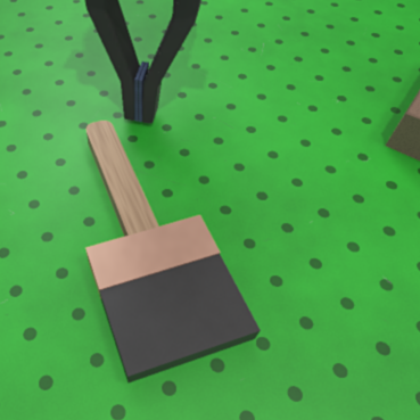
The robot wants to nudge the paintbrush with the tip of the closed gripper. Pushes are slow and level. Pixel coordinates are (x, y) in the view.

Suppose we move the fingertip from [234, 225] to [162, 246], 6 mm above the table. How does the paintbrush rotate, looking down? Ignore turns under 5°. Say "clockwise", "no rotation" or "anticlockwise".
no rotation
